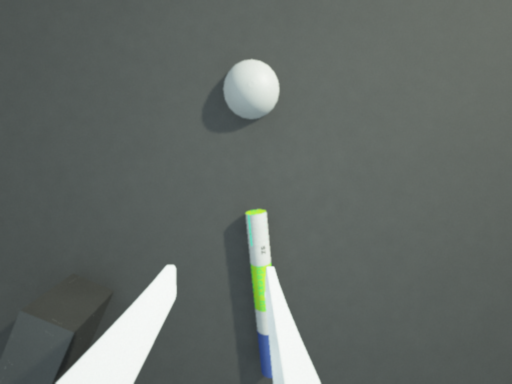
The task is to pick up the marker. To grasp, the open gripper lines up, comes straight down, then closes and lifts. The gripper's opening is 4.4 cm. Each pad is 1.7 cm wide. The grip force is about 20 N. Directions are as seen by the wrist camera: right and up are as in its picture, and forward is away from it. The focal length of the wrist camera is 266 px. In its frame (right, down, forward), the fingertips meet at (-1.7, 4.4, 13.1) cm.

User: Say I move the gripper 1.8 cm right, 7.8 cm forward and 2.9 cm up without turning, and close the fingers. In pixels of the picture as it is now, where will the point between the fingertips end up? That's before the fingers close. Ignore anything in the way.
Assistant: (256, 210)

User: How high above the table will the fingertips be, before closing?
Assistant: 0.6 cm

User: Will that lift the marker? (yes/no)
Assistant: yes

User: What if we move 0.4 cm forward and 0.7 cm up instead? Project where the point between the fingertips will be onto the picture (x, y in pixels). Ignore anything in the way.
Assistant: (221, 263)

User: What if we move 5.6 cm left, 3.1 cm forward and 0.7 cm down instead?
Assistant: (136, 274)

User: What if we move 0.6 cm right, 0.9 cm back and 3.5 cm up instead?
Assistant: (231, 210)

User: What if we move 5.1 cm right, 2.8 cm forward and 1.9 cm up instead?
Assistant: (312, 233)
